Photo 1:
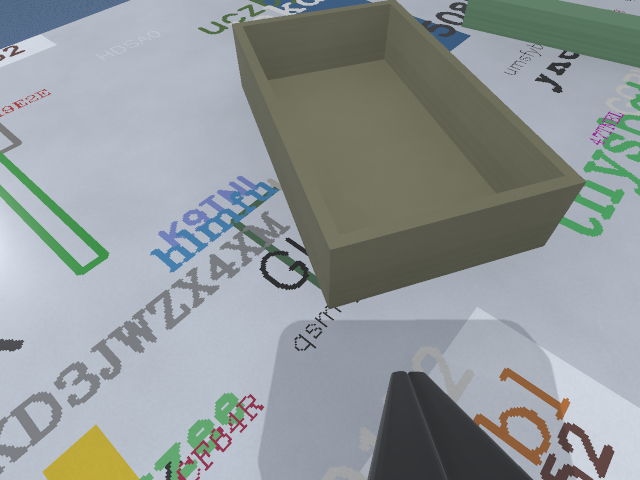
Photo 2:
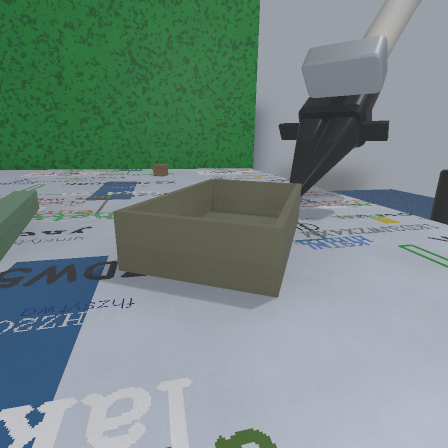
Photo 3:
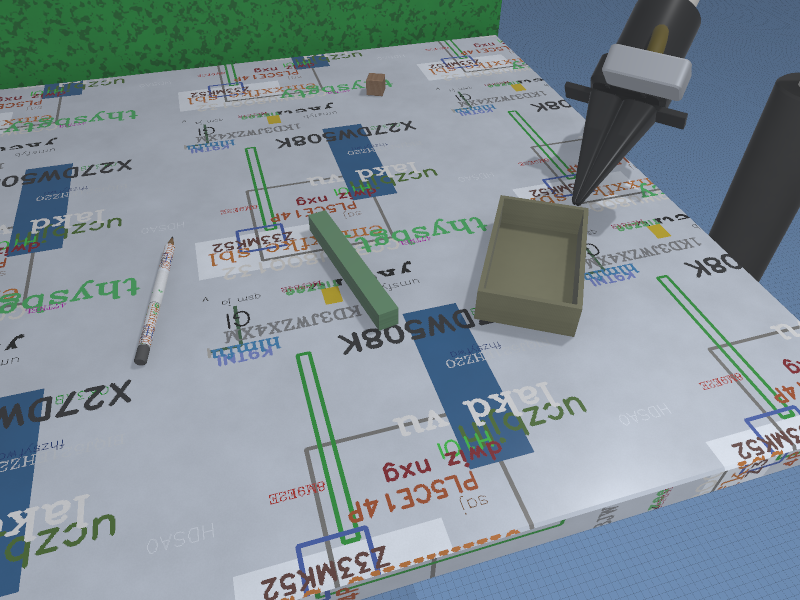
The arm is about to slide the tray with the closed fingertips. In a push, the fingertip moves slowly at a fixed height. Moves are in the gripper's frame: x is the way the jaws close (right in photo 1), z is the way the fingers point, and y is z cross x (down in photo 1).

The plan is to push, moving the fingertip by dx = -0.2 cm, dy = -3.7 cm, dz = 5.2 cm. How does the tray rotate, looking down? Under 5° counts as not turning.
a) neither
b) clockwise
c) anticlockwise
a
